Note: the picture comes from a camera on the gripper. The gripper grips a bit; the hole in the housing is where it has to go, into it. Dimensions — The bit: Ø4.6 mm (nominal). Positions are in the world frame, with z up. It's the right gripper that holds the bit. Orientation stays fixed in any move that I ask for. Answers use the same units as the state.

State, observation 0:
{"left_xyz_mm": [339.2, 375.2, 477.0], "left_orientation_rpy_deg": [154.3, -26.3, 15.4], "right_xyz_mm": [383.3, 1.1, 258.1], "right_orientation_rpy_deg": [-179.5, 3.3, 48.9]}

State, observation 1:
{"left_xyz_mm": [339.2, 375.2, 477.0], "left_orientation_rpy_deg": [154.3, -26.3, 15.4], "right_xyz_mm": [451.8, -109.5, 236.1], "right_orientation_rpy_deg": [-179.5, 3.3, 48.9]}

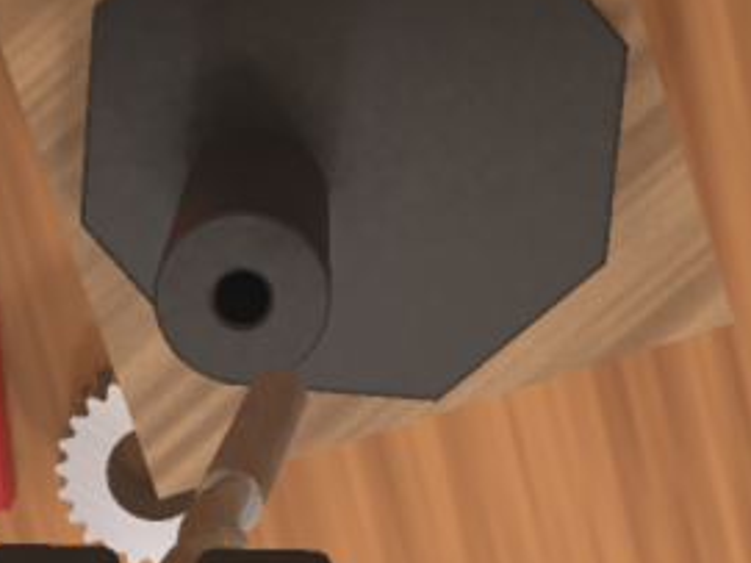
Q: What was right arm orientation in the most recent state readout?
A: [-179.5, 3.3, 48.9]
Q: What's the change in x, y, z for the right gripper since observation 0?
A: [68.5, -110.6, -22.0]
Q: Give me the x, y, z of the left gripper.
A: [339.2, 375.2, 477.0]
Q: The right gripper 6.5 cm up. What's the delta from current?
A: [0.0, 0.0, 65.0]
